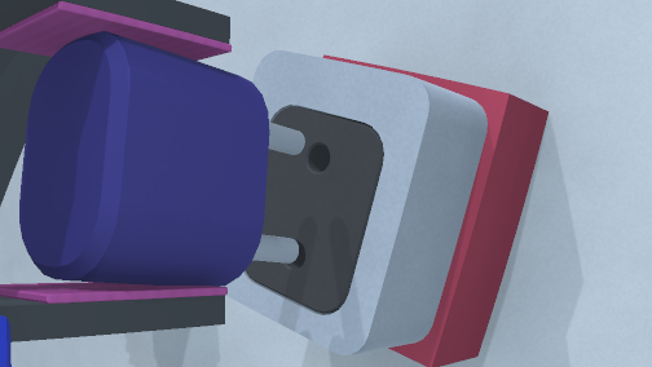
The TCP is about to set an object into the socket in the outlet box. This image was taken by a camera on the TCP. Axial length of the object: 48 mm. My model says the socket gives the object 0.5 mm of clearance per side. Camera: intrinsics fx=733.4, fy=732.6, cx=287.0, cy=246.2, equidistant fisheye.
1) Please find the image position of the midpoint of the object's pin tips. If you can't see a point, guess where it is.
(294, 196)
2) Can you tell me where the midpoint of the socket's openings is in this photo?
(305, 207)
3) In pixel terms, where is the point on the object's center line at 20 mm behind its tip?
(211, 180)
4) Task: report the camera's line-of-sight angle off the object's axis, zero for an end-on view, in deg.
41°
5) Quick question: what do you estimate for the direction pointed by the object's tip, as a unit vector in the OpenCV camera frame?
[0.65, 0.08, 0.76]
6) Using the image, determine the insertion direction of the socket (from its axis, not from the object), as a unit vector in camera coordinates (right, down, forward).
[0.66, 0.01, 0.75]
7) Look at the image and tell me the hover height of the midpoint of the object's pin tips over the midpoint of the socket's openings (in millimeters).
8.8 mm
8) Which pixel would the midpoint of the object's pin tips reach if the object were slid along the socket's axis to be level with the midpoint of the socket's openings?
(325, 199)
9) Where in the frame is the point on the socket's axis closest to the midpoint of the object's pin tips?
(274, 204)
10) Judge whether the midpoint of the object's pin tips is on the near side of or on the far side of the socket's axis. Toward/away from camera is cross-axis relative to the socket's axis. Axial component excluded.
near side
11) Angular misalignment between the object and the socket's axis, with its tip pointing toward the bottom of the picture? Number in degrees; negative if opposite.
4
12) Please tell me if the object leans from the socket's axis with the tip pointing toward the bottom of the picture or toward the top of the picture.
down
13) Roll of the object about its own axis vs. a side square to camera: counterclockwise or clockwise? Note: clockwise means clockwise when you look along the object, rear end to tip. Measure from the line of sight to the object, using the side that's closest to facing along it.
counterclockwise
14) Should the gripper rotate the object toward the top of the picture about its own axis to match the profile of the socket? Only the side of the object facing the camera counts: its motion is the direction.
no
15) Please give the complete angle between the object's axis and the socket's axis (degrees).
4°
